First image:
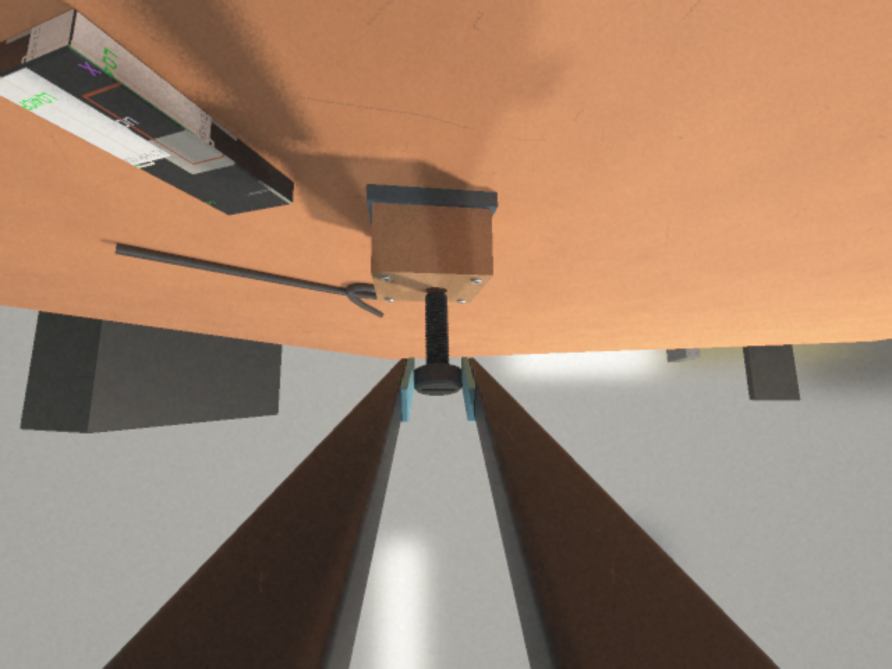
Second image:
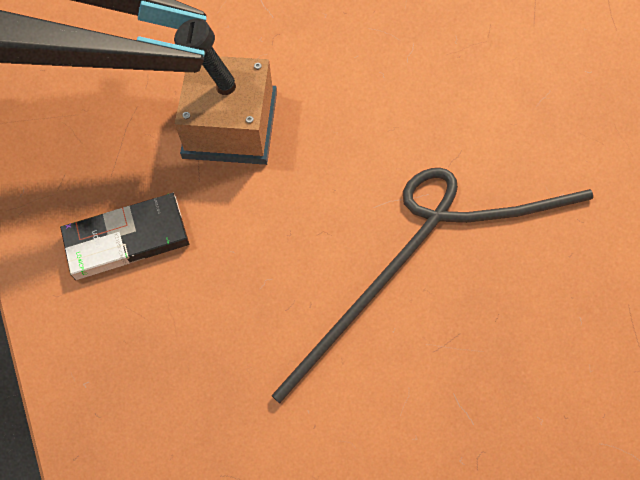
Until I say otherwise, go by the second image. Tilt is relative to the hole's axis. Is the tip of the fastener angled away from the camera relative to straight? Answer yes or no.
no
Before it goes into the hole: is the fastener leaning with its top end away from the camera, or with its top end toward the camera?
away
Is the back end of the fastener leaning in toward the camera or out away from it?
away
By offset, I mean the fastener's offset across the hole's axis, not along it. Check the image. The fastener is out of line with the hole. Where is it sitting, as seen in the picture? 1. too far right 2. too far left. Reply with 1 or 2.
1
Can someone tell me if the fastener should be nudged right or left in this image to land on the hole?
It should be nudged left.
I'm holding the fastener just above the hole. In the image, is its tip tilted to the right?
Yes
